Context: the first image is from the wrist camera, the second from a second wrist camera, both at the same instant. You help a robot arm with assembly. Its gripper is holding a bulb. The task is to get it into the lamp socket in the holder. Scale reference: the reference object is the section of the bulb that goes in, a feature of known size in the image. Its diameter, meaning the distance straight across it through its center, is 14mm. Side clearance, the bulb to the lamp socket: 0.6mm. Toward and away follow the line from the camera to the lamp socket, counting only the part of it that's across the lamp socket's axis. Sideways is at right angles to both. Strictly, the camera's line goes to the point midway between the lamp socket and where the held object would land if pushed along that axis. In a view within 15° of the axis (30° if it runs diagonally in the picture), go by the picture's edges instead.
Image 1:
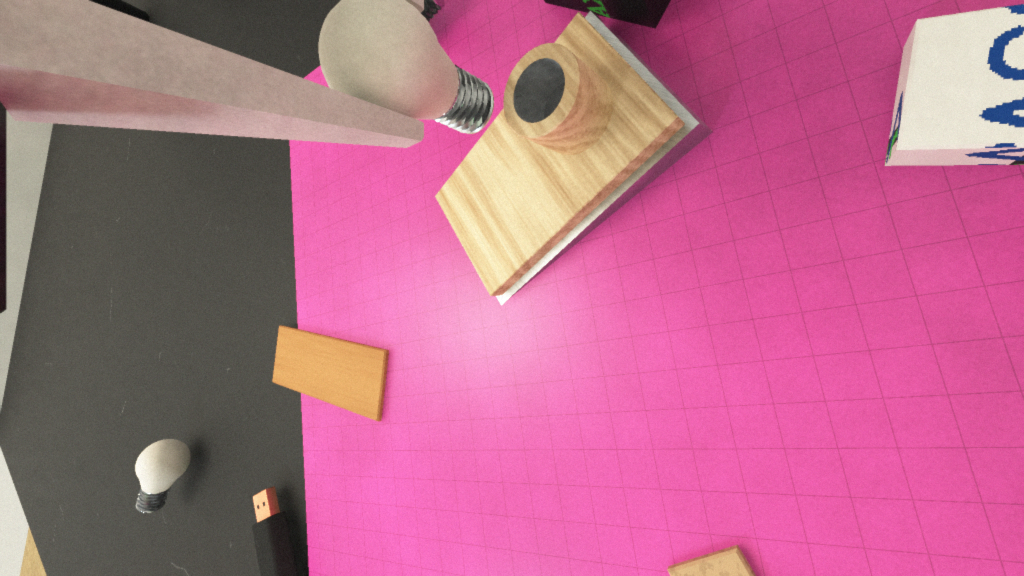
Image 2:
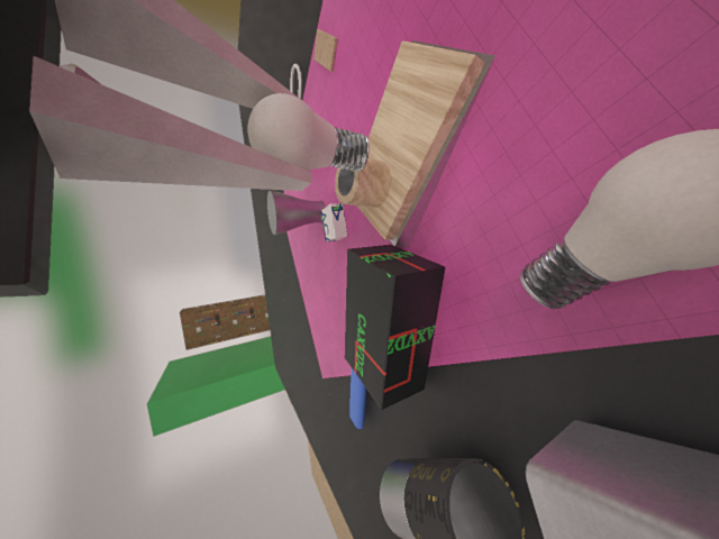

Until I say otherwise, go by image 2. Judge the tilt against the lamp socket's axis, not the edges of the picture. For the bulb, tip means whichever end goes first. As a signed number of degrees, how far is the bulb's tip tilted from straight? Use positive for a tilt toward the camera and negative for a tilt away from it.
+2°
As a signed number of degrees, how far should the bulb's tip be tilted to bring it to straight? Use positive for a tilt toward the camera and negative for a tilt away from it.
-2°
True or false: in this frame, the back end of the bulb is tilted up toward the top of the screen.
False
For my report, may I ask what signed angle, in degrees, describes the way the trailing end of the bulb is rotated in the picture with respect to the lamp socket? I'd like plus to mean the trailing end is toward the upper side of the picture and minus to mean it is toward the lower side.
-2°
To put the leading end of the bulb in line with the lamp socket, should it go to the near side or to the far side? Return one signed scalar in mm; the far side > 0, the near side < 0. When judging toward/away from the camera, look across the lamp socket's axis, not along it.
14.2
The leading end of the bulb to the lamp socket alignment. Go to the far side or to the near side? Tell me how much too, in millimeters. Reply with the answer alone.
far side, 14.2 mm
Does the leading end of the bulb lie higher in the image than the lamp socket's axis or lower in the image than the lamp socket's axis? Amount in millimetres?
higher, 11.2 mm
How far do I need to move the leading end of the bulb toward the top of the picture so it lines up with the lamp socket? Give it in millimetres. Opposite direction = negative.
-11.2
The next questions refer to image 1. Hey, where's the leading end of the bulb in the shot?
x=474, y=108
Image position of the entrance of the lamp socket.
x=537, y=90
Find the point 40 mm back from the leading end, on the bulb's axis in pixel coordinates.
x=335, y=37
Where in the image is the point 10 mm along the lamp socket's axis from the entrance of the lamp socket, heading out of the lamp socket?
x=512, y=75
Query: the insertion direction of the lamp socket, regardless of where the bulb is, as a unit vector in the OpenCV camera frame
[0.62, 0.00, 0.79]
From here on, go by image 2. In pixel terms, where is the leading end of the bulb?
x=361, y=153
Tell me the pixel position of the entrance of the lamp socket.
x=345, y=179
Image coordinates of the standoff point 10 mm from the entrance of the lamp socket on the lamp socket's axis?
x=326, y=175
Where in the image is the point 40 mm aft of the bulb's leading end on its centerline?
x=253, y=129
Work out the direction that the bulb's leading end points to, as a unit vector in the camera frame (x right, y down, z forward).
[0.86, -0.04, 0.51]
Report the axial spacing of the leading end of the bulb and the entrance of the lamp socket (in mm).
3.0 mm
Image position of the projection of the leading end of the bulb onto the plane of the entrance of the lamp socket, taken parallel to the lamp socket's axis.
x=367, y=155
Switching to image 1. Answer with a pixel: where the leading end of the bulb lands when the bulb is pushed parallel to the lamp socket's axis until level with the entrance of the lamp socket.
x=482, y=112
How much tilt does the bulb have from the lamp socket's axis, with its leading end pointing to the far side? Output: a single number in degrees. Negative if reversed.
2
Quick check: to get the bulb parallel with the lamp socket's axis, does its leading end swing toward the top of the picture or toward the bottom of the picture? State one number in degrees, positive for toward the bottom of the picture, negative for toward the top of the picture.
-1
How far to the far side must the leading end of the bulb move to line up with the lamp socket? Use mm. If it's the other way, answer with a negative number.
-14.6
